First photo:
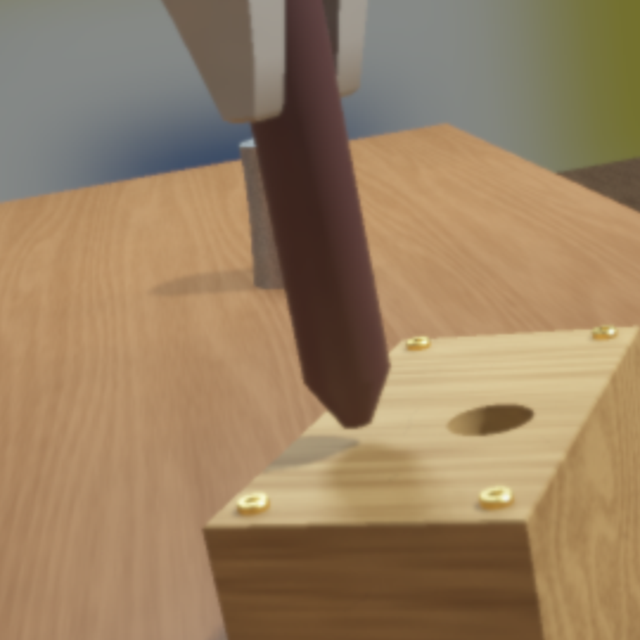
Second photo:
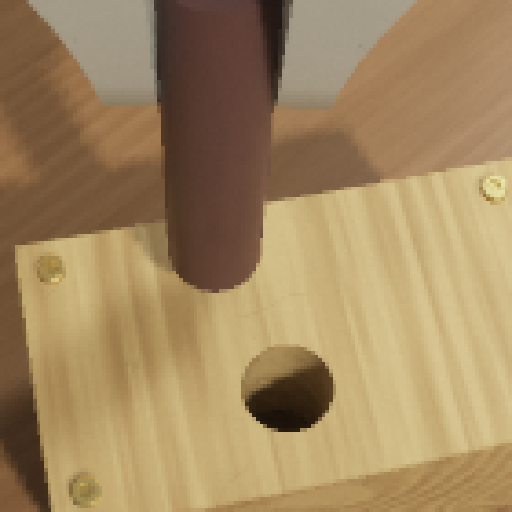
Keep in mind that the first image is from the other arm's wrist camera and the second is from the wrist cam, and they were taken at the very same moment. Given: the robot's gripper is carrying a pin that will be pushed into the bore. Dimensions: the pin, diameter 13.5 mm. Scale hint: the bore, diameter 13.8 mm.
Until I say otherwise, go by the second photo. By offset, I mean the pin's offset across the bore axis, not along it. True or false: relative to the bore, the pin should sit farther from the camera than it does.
False

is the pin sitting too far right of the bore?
no

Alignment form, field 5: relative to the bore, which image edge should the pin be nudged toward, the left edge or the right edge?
Right edge
